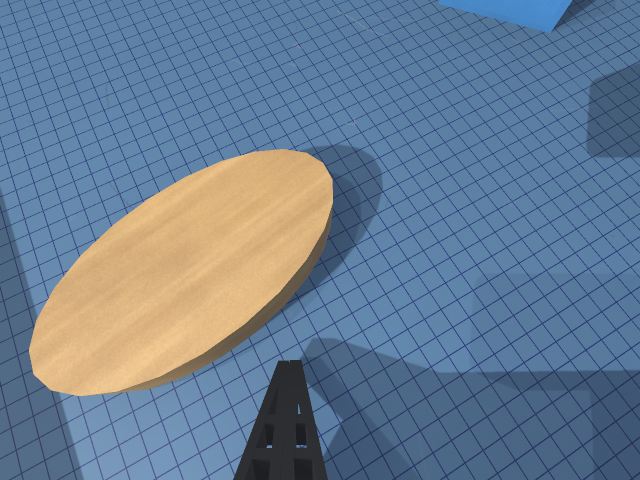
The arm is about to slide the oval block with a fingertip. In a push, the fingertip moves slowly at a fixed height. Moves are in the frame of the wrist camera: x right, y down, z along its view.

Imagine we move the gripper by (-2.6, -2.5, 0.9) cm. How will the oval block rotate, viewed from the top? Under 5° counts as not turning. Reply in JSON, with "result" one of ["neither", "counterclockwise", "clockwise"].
{"result": "neither"}

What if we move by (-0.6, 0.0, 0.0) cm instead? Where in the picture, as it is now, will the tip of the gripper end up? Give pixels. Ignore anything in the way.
(273, 369)

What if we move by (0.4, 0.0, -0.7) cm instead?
(299, 376)

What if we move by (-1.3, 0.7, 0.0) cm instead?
(254, 388)
